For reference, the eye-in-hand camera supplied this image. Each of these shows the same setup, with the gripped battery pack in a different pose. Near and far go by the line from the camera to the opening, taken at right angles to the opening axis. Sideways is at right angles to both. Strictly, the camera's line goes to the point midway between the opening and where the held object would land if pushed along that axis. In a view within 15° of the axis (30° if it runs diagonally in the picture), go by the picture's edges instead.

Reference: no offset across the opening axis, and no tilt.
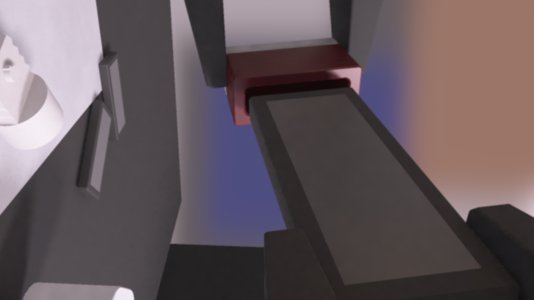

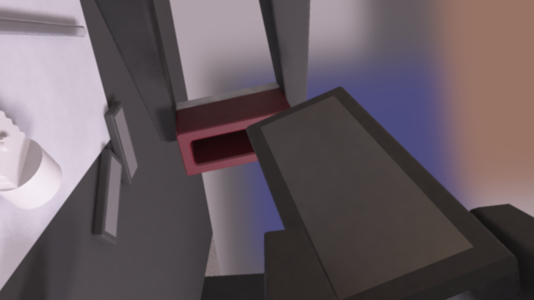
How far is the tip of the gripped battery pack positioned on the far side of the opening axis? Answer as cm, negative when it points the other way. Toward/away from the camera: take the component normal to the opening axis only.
-0.66
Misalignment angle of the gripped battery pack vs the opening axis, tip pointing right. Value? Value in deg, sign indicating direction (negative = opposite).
-2
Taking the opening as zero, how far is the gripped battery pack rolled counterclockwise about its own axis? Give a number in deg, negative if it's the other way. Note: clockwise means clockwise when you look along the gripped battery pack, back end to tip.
12
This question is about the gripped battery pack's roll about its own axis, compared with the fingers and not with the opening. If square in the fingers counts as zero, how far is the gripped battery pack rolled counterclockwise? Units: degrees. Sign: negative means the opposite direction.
19

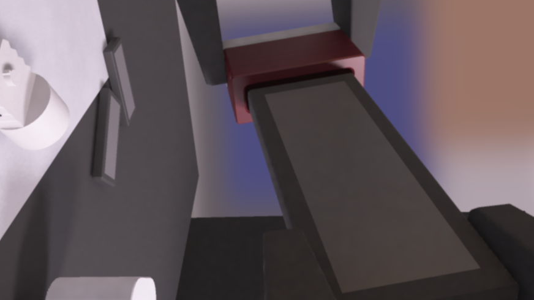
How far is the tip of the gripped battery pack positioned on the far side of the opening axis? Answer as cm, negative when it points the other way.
0.01
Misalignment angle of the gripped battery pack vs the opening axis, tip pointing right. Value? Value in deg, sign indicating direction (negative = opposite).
0
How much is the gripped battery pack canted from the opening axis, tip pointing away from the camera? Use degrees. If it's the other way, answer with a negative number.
0
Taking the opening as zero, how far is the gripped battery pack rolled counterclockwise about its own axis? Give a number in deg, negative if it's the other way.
0
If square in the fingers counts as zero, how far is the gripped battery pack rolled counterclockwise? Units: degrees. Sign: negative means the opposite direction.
5

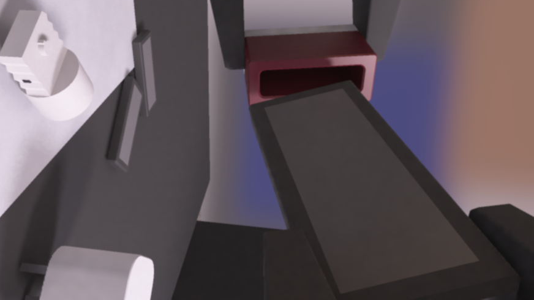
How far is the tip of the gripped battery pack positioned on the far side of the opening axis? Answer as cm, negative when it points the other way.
0.03
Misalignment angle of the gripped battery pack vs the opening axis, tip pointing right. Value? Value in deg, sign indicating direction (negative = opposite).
-6
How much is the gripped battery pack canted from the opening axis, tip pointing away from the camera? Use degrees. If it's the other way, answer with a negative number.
0
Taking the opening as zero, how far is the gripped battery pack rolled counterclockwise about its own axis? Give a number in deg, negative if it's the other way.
9
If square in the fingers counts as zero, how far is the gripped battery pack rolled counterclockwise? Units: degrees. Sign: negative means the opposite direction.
9

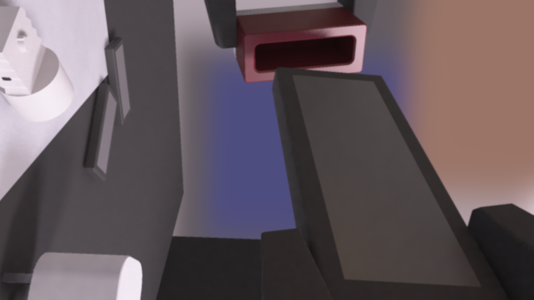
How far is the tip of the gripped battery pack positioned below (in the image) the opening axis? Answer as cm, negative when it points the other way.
0.22
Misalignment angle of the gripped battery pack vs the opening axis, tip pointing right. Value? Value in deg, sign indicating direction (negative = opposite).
6
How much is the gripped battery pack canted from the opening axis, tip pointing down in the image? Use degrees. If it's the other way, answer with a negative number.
-7
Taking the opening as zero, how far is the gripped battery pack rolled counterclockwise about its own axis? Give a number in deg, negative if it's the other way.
-8
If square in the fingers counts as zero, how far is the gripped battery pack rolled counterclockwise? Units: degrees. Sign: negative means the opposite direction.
-8
